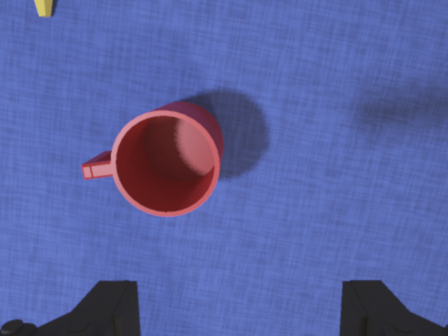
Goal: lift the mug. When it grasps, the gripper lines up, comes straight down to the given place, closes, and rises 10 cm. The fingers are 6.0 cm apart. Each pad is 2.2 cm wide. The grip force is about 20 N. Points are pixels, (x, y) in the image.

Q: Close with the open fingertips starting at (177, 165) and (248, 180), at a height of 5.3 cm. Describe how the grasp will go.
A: It's held firmly, and lifts cleanly.
